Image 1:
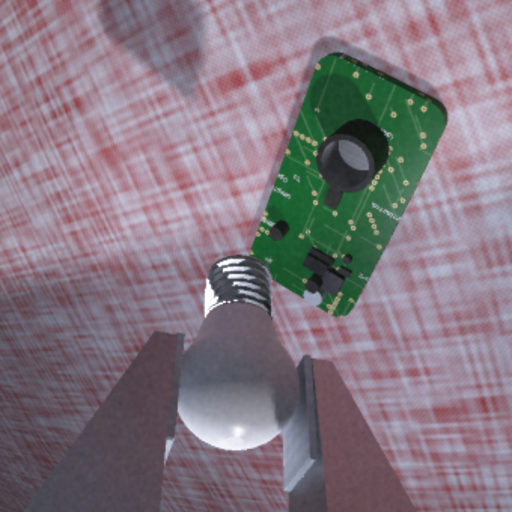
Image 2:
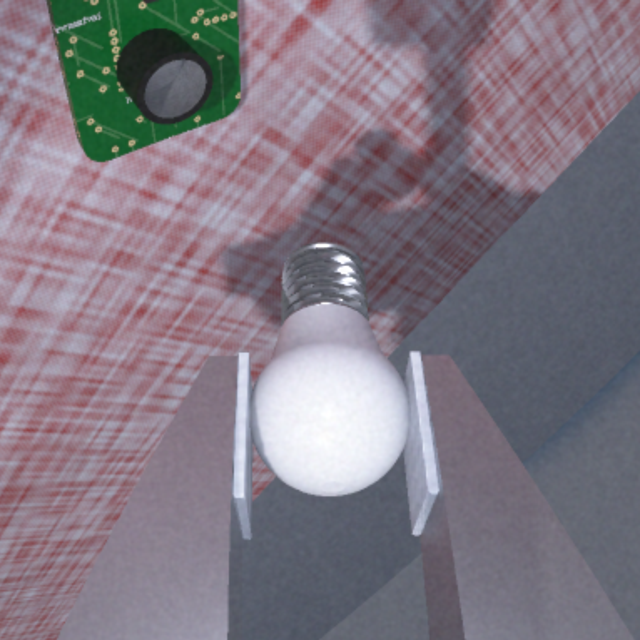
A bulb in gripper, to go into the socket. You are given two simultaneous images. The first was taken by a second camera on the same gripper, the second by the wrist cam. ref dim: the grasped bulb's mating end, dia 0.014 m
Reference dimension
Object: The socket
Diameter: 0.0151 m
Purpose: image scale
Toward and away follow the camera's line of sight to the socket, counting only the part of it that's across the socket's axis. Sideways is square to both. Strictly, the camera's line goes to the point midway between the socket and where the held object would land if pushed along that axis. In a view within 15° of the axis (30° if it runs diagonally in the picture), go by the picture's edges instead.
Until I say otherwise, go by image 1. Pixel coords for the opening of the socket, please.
(344, 164)
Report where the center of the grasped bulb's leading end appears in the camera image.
(239, 276)
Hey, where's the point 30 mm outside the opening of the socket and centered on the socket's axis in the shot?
(303, 205)
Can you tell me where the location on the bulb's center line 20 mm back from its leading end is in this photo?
(237, 350)
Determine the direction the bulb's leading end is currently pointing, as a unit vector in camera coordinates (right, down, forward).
[0.03, -0.60, 0.80]
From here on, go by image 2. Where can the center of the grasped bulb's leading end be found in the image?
(323, 269)
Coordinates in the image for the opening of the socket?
(175, 89)
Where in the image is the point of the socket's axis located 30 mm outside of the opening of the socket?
(234, 155)
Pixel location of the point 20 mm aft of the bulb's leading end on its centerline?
(327, 365)
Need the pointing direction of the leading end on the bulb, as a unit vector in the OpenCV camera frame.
[-0.06, -0.83, 0.55]
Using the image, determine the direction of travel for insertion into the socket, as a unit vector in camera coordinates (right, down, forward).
[-0.56, -0.73, 0.40]
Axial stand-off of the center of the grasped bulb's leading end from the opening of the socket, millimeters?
65 mm
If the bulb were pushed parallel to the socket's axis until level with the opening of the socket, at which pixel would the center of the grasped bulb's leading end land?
(170, 91)
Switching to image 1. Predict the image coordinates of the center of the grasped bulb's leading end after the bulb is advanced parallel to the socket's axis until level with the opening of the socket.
(348, 165)
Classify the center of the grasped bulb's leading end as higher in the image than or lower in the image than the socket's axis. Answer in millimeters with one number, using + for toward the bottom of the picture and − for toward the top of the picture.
1
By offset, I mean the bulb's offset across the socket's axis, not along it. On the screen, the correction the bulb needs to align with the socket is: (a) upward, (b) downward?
(a) upward
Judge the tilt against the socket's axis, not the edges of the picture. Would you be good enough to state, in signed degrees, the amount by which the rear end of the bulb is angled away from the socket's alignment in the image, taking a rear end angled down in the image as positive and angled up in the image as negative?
+29°
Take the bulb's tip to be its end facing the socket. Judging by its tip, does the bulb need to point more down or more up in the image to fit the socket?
down
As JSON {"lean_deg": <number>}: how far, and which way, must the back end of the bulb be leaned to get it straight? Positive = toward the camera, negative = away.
{"lean_deg": -9}
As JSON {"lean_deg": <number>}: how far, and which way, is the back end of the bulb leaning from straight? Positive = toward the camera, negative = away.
{"lean_deg": 9}
